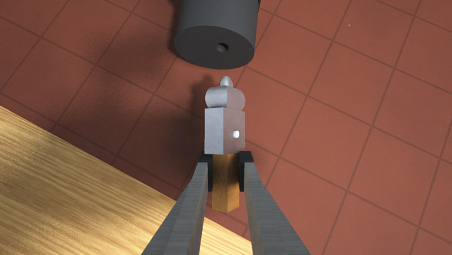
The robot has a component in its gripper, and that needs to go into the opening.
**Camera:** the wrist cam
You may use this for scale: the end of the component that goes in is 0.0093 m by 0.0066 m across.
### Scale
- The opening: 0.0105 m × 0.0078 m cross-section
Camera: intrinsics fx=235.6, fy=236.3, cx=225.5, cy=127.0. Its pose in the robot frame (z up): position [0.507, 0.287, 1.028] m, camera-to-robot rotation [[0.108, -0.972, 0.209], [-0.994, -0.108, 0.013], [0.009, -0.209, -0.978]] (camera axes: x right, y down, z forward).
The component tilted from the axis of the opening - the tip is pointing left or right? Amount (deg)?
7° left
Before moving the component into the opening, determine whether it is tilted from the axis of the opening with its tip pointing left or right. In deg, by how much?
7° left
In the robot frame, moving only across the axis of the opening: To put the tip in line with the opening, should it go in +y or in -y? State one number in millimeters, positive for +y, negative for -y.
+5
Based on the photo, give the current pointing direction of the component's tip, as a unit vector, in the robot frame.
[0.98, 0.11, 0.17]
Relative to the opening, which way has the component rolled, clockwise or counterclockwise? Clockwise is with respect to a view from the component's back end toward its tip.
Counterclockwise
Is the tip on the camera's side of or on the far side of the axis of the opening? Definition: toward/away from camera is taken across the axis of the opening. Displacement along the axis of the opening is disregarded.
Camera's side
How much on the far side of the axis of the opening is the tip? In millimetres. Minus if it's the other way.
-4
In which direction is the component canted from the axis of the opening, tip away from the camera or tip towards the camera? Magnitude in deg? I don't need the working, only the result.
10° towards
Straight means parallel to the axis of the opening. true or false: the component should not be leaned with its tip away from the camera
false
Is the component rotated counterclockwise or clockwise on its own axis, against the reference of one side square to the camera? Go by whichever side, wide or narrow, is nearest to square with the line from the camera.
Counterclockwise
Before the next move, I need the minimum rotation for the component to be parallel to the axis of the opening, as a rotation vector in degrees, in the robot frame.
[0, 10, -6]
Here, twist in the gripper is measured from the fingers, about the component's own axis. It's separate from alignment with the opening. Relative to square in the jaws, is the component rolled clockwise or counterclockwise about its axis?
Counterclockwise
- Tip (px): (226, 77)
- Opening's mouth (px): (222, 47)
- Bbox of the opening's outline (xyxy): [216, 42, 228, 52]
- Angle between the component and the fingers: 74°
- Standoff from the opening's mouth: 21 mm
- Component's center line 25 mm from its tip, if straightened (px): (221, 118)
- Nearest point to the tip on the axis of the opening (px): (218, 79)
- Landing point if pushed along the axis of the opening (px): (229, 44)
